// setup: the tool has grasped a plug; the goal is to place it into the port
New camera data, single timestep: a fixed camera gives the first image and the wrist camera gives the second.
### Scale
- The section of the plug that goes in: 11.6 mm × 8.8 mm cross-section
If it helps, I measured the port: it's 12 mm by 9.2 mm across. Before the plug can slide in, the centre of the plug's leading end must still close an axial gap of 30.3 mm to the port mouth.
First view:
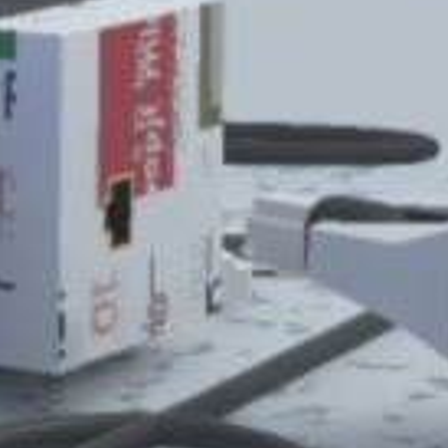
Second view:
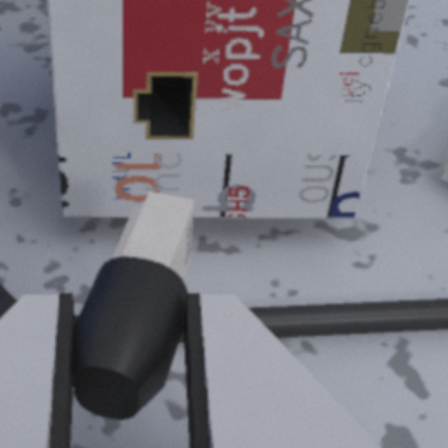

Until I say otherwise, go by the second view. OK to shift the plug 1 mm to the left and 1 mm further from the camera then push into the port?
No. That move goes the wrong way. Swing the plug's rear end 16.0° to the right, pivoting on its tip. Shift the plug 1 mm to the right and 1 mm further from the camera. Then push it straight in.
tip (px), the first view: (266, 226)
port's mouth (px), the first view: (121, 212)
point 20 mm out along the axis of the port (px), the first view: (218, 223)
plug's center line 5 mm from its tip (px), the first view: (286, 230)
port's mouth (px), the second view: (170, 107)
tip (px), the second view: (170, 225)
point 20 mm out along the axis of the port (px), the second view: (174, 183)
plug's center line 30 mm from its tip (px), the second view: (112, 378)
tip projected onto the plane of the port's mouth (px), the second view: (165, 103)
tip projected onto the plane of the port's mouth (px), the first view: (118, 209)

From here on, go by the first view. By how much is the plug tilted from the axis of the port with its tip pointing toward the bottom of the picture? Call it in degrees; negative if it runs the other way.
-3.1
